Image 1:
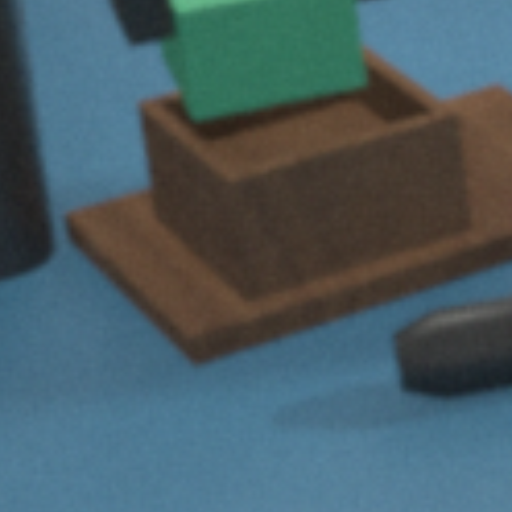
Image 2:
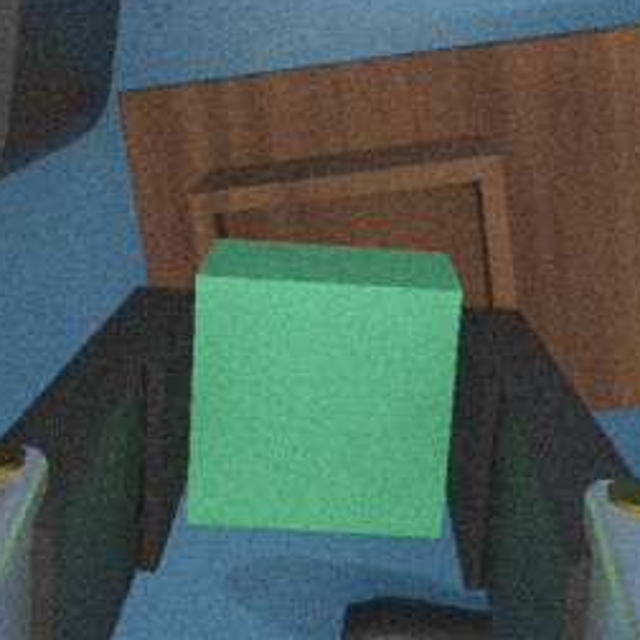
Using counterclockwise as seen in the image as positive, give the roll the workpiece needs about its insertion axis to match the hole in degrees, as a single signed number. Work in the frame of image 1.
11.0
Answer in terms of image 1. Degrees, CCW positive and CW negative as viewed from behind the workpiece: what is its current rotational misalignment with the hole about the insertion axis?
-11.0°
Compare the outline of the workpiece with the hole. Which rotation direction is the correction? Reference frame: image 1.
Counterclockwise
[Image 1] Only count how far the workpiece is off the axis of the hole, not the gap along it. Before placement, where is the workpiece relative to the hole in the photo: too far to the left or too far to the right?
It's too far to the left.
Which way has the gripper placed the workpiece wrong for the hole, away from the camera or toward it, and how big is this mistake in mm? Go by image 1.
Toward the camera, 2.8 mm.
